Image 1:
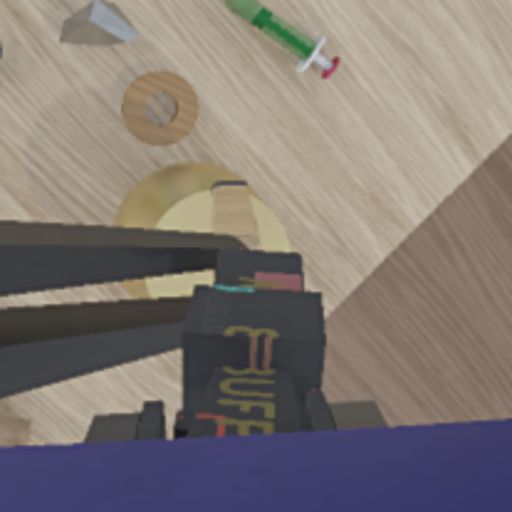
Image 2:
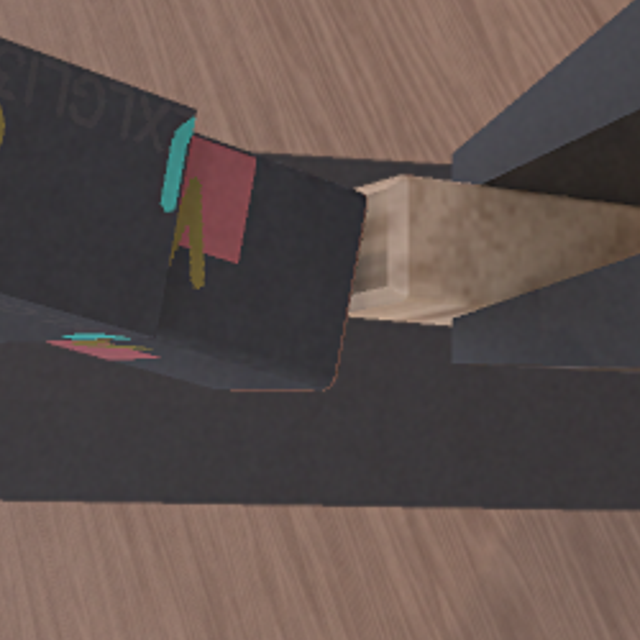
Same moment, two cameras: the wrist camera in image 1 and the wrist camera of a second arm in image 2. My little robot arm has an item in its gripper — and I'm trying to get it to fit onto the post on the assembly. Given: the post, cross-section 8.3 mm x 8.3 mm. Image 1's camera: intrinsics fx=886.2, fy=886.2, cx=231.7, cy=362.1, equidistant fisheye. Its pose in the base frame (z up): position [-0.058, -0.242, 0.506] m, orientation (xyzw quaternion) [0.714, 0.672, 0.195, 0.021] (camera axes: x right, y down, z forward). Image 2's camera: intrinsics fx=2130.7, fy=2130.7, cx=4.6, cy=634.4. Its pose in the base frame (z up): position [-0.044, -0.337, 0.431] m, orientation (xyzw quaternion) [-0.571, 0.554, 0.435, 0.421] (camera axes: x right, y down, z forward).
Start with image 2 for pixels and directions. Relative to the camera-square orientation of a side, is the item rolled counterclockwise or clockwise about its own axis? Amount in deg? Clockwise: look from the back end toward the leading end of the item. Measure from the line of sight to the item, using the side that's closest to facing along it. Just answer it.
Counterclockwise, 13°
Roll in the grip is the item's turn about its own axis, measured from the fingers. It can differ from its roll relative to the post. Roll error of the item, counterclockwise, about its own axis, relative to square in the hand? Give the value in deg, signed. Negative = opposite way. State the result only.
-5
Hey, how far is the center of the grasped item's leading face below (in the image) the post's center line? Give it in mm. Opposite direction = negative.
3.7
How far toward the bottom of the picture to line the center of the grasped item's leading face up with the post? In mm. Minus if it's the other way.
-3.7
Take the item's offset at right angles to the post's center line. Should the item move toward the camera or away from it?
toward
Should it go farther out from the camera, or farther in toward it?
Farther in toward the camera, 2.0 mm.
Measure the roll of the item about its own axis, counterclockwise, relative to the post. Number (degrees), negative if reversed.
-5
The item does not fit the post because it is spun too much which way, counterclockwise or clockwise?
clockwise
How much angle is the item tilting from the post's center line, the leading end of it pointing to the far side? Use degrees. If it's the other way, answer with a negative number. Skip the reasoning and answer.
3
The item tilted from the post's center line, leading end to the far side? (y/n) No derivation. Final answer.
Yes
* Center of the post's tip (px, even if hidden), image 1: (242, 303)
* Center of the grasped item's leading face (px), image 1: (259, 288)
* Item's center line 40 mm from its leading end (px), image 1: (248, 417)
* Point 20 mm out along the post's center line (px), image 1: (246, 338)
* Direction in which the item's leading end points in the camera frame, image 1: [0.06, -0.46, 0.89]
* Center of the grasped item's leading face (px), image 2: (289, 295)
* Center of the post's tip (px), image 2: (357, 245)
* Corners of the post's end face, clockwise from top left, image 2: (325, 203), (389, 185), (389, 288), (325, 303)
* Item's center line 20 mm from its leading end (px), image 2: (47, 218)
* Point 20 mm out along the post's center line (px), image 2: (101, 216)
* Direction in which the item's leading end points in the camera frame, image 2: [0.82, 0.15, 0.55]
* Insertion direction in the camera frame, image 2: [0.87, 0.00, 0.48]
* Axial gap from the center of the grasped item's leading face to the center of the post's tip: 3.5 mm
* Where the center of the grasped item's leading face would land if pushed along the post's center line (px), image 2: (331, 299)
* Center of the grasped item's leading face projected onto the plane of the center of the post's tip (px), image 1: (258, 283)
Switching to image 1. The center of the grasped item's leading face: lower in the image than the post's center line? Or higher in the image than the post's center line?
Higher
